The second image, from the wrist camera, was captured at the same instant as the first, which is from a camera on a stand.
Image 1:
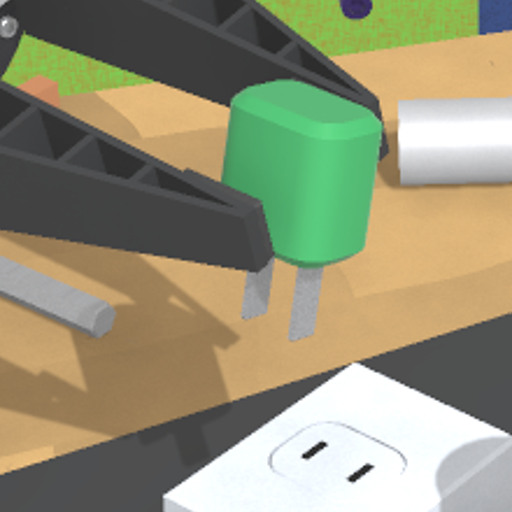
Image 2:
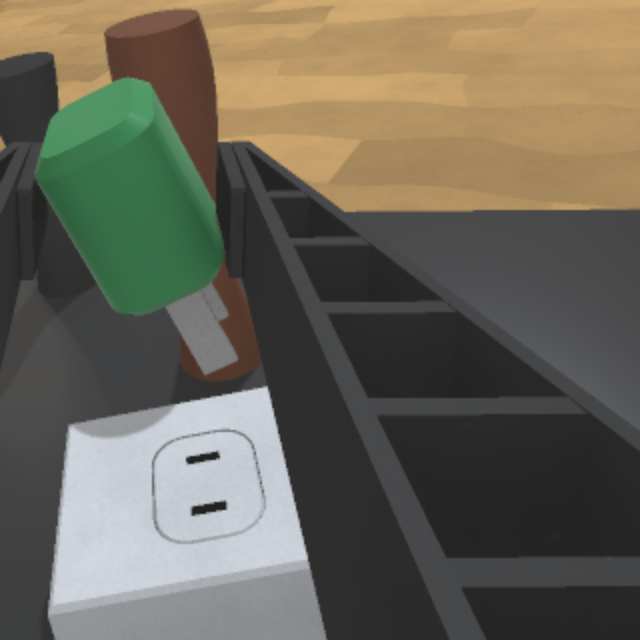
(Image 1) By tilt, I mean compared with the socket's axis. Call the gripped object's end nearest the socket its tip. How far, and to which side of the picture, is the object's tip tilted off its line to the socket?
10° to the left

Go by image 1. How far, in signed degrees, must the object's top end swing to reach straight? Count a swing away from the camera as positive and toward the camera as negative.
-11°

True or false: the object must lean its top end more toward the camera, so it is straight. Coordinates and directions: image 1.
True

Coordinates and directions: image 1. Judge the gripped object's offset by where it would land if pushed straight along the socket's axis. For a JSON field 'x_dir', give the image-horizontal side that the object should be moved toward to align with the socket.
right

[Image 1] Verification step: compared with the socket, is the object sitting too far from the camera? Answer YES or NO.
NO

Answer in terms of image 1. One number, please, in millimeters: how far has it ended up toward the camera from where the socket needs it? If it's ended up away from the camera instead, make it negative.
+1.0 mm

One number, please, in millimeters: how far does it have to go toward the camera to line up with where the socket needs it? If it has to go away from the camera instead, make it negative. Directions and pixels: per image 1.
-1.0 mm
